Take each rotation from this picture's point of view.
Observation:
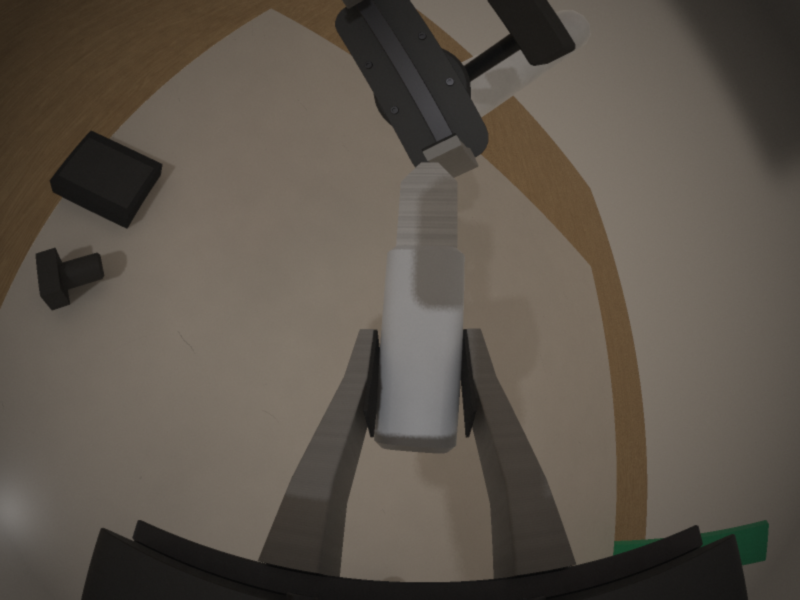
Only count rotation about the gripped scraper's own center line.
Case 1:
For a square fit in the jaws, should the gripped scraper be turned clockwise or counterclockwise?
clockwise
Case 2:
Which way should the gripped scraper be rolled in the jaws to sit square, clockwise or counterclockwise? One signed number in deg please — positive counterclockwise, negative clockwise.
-4
